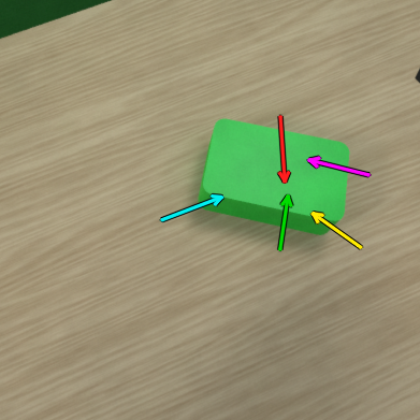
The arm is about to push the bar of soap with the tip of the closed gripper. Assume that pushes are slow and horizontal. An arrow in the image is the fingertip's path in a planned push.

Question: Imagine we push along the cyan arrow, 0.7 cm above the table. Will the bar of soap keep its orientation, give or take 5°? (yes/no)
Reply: yes
